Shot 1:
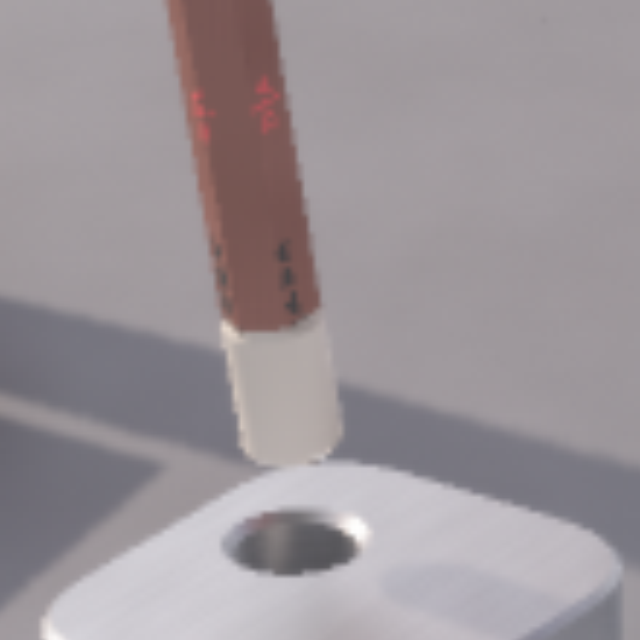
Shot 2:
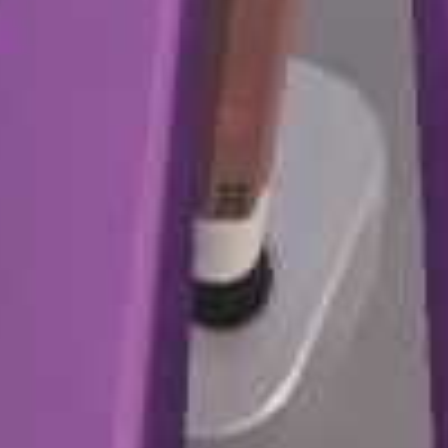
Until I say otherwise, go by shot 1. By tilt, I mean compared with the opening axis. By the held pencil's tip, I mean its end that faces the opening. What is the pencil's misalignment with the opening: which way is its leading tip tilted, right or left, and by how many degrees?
Right, 6 degrees
